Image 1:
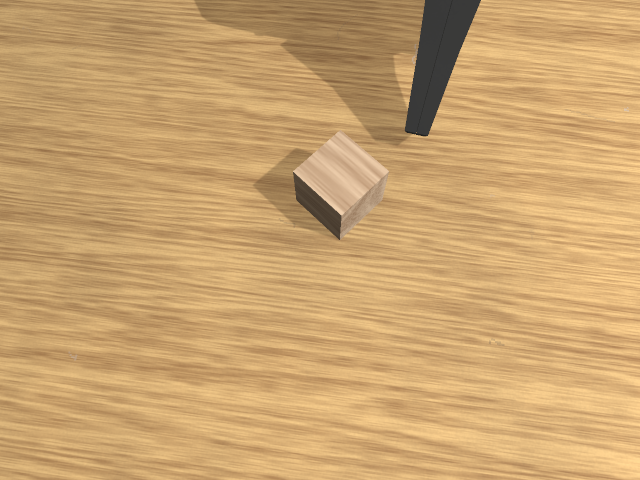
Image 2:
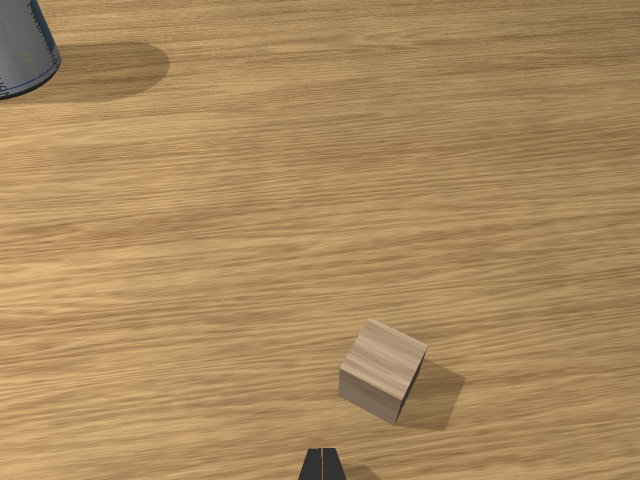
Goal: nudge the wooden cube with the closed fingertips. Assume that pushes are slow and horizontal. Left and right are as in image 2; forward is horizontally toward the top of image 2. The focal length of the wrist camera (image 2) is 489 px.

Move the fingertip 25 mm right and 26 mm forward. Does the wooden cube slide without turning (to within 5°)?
No.
